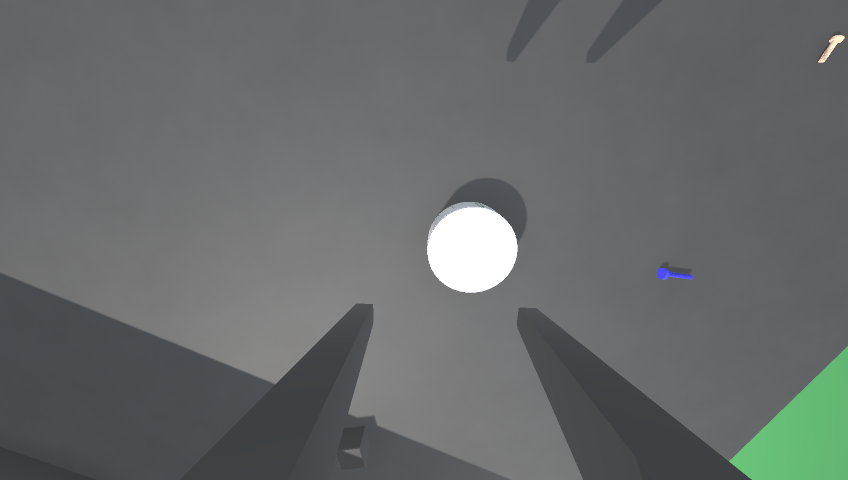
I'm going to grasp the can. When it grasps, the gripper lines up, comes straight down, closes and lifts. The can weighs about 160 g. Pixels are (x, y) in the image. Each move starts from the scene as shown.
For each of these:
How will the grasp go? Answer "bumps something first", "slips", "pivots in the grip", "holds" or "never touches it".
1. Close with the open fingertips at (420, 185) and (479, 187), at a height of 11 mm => never touches it
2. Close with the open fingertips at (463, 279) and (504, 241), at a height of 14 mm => bumps something first
